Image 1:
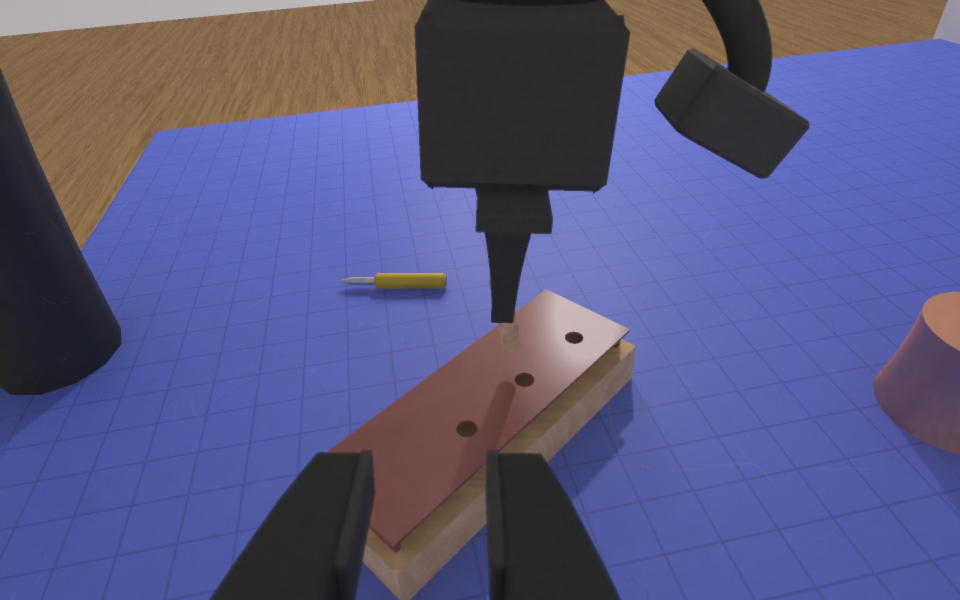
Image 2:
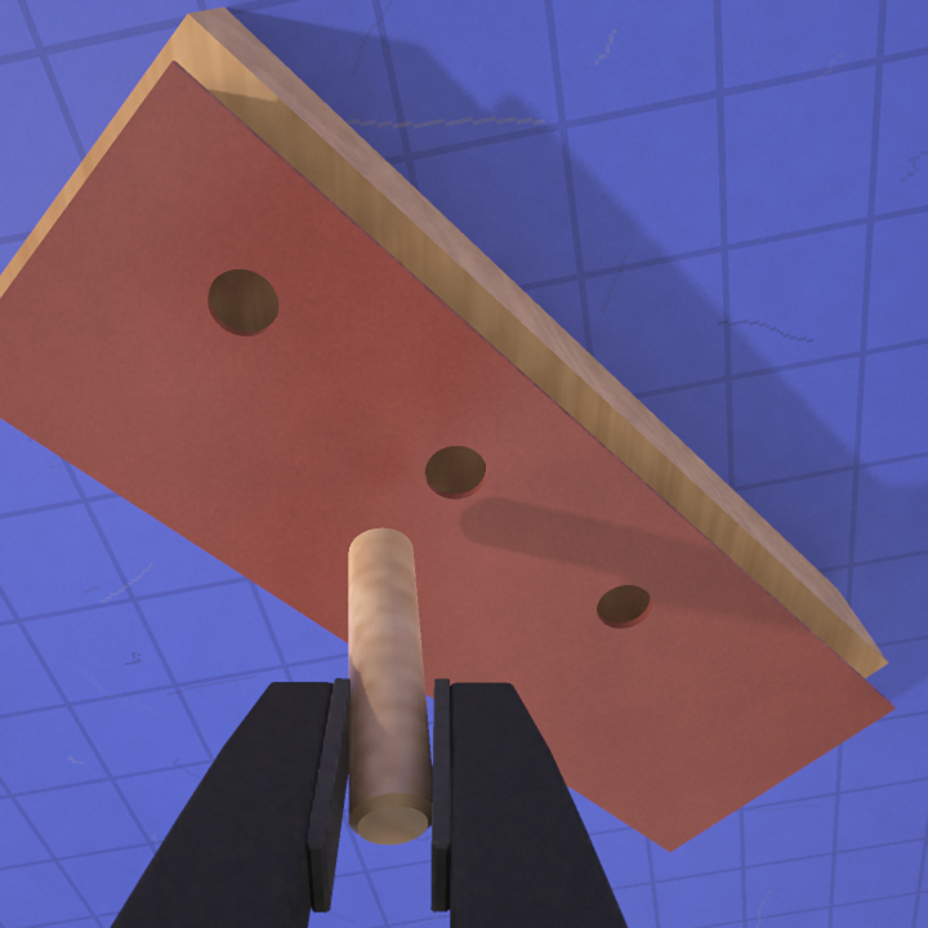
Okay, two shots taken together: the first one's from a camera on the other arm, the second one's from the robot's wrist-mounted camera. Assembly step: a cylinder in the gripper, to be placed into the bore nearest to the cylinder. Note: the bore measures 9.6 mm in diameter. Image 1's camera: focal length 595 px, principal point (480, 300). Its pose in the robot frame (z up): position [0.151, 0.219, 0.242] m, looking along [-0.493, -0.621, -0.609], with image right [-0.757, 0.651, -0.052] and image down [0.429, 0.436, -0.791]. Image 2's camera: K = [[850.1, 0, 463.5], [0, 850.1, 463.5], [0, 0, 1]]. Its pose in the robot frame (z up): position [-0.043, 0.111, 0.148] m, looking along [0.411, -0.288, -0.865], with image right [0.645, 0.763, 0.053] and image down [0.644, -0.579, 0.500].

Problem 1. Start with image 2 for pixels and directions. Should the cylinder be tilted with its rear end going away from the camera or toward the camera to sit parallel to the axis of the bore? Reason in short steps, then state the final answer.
If it were straight, the cylinder would be seen about 36° from end-on
It's seen about 42° from end-on
Its rear end leans 42 - 36 = 6° away from the camera, so its tip points toward the camera
=> toward
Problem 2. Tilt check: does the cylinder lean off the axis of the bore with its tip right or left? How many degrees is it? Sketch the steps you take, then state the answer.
Tip at (381, 548)
30 mm back along its center line: (388, 723)
If it were straight, that would be at (372, 702)
The difference has a component of 14.7 px right
At about 8.77 px/mm, that's 14.7 / 8.77 = 1.7 mm
Its rear end leans asin(1.7 / 30) = 3° that way, so its tip points left
=> left, 3 degrees
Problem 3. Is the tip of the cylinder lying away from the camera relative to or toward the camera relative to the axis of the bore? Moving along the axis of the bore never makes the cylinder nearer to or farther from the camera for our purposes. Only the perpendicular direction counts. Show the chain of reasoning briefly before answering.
Image 2: tip at (381, 548), bore at (455, 472)
Image 1: tip at (512, 346), bore at (524, 379)
Let g be the gap along the axis, d the offset away from image 2's camera, and s the offset to the right in image 2
s ≈ -11.3 mm
In image 2 it looks 9.8 mm out along the axis: 0.51 g + 0.86 d + 0.07 s = 9.8
In image 1 it looks 16.2 mm out along the axis: 0.7 g - 0.03 d - 0.71 s = 16.2
Solving: g = 11.9 mm, d = 5.3 mm
=> away
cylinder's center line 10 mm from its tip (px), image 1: (509, 331)
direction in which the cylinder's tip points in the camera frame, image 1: [0.17, 0.75, 0.64]
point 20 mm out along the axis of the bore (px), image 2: (462, 549)
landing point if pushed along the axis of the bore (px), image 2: (383, 503)
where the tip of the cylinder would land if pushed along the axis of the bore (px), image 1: (512, 363)
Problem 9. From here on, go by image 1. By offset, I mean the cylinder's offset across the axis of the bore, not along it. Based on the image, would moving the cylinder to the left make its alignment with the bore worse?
Yes
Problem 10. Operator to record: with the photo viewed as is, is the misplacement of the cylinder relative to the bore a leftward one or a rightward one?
Leftward
